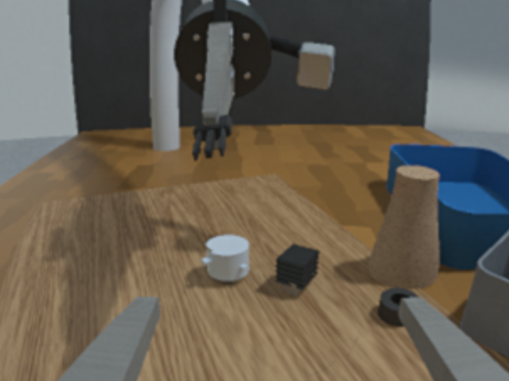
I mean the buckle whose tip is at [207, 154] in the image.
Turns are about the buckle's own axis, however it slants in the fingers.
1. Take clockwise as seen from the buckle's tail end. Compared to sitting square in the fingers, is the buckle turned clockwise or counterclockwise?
Clockwise
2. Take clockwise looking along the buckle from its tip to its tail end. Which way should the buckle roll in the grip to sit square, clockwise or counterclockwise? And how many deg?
Clockwise, 10.1°
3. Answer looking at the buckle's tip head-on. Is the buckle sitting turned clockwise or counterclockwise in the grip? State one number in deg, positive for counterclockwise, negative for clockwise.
10.1
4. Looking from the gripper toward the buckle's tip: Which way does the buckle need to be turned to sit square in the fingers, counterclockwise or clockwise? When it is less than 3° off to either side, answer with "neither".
Counterclockwise
